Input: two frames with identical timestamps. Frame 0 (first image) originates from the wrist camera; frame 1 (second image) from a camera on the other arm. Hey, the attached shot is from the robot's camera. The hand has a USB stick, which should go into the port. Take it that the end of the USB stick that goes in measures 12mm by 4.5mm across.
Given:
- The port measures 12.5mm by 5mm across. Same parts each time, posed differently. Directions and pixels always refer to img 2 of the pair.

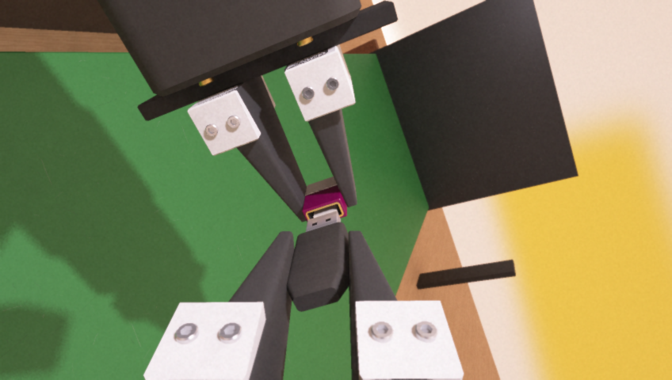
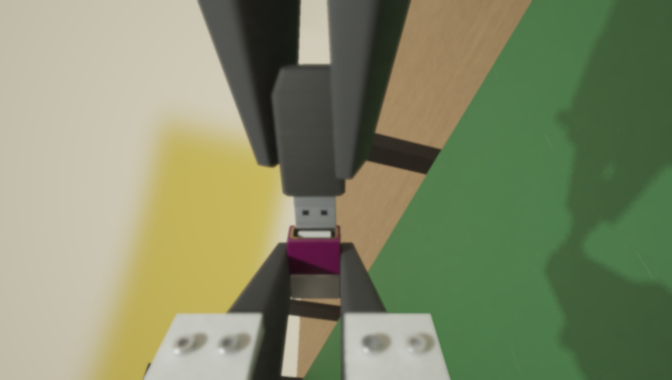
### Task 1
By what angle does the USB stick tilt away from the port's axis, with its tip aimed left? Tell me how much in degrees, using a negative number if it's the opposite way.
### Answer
-1
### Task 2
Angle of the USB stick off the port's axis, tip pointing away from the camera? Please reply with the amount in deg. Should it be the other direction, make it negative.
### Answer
3
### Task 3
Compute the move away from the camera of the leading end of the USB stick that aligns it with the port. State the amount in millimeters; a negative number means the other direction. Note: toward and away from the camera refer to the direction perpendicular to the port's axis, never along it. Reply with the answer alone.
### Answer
-1
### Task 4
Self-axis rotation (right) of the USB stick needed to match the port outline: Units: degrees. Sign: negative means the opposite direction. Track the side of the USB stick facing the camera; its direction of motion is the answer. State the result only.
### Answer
1
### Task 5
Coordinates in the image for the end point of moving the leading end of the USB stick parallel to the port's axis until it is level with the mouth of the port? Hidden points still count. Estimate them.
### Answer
(316, 229)

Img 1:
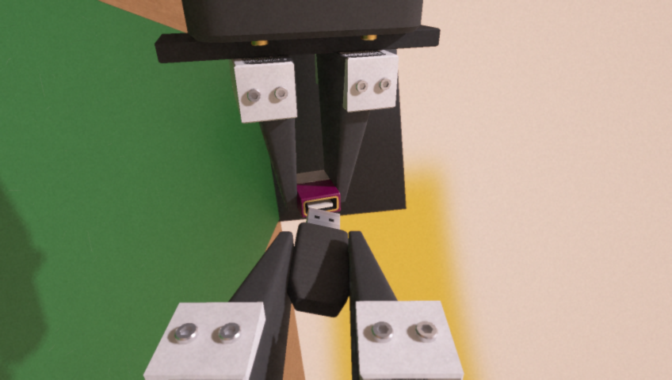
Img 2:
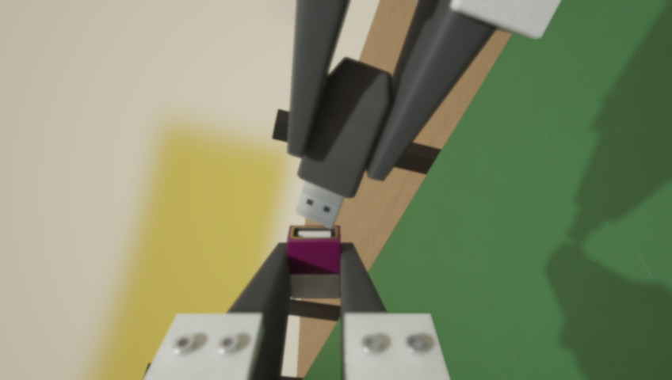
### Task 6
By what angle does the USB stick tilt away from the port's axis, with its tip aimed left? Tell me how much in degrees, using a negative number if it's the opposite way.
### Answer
18
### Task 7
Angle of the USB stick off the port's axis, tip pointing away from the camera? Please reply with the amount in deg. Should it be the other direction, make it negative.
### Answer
0
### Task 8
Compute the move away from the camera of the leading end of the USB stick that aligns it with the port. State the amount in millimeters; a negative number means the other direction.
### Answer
-2
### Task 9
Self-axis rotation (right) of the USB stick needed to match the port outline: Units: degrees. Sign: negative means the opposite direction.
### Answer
15
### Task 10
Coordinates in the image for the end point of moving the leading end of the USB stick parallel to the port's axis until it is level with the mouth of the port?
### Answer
(315, 228)

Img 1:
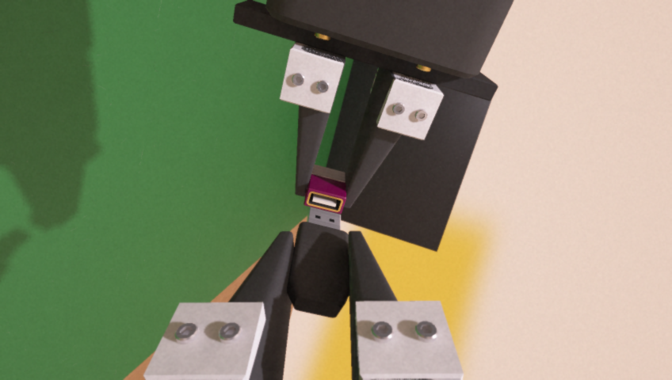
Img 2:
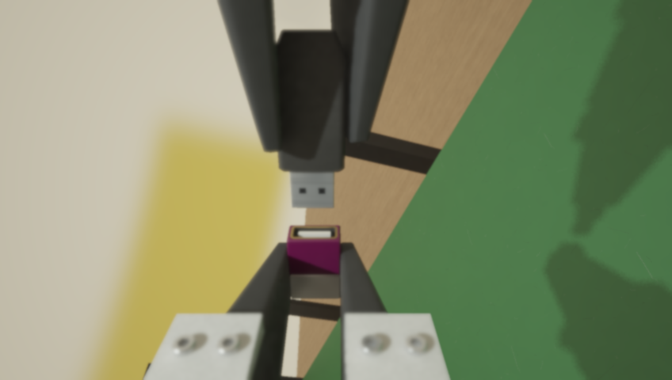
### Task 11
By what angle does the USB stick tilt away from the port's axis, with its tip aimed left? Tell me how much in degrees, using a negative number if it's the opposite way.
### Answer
0
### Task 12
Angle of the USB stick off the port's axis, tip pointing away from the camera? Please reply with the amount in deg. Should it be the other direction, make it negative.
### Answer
0
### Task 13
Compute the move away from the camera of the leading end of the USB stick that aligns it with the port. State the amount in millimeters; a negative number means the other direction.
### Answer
0
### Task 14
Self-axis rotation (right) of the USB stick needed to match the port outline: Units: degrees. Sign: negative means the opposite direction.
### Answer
0
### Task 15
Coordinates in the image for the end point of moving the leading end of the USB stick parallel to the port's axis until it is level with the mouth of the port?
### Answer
(314, 231)
